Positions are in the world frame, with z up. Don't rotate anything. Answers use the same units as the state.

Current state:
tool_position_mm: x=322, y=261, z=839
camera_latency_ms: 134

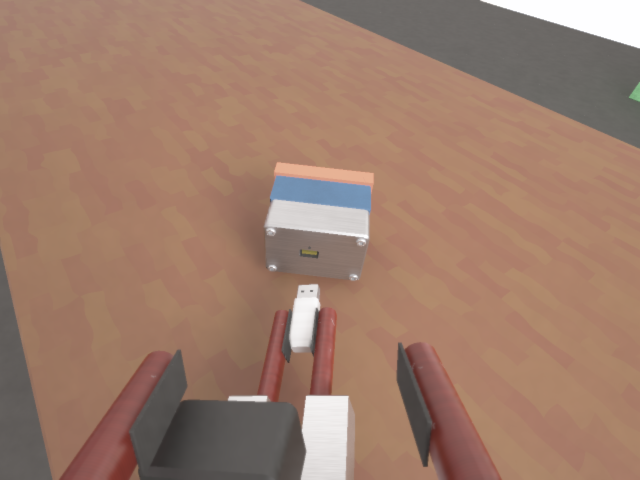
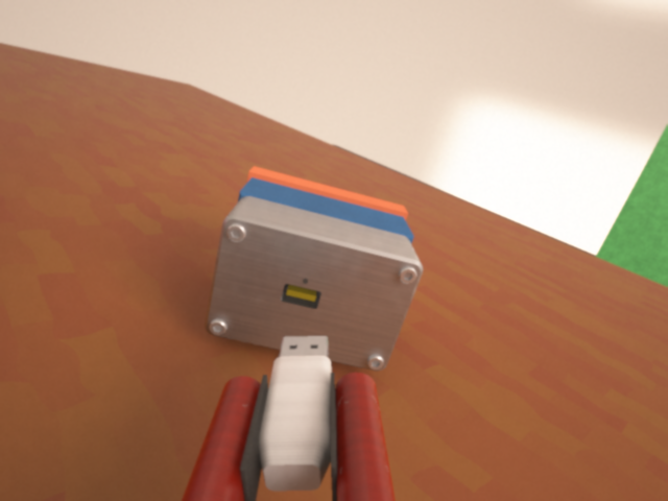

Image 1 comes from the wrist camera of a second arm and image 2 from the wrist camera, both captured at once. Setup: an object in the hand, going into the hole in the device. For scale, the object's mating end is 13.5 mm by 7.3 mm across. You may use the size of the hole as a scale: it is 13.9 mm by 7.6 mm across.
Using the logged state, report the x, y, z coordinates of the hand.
x=322, y=261, z=839

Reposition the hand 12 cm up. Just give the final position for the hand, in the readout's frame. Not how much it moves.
x=322, y=261, z=959
